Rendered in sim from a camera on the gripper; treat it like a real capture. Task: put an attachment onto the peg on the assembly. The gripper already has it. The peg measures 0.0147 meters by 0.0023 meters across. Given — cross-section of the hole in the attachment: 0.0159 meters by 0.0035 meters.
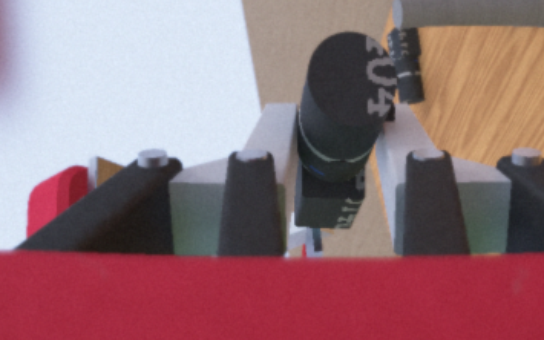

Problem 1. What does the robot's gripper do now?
Tilt the attachment's rear end 4° to the left and 2° away from the viewer, pivoting on its leading end. Turn it 6° anticlockwise, as seen from its rear end. Shift the attachment 1.9 mm away from the viewer. Then push it straight on.
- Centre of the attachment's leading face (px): (322,175)
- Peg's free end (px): (315,226)
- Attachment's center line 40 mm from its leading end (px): (347,94)
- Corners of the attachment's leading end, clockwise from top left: (296,123), (350,126), (351,229), (293,227)
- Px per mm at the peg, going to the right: 3.7
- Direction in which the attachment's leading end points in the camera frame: [-0.13, 0.44, 0.89]
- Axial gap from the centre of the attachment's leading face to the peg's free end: 38.3 mm
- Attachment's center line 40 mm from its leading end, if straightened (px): (334,85)
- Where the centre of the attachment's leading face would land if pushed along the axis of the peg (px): (316,232)
